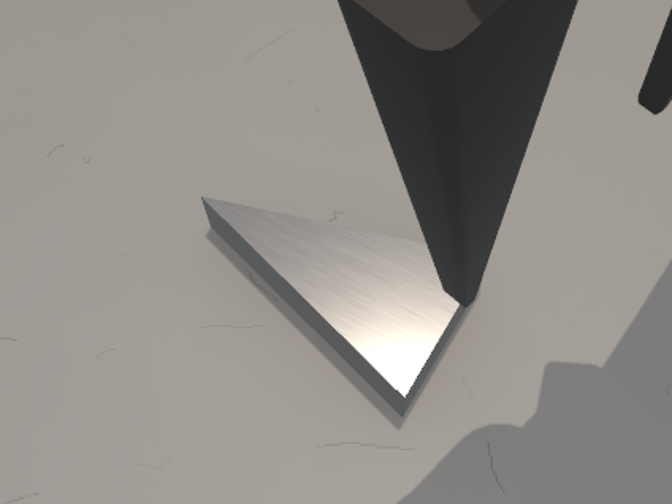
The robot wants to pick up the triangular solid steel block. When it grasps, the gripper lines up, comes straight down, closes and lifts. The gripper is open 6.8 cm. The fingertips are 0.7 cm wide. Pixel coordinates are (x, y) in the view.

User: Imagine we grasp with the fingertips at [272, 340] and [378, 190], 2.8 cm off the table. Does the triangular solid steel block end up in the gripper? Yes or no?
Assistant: No
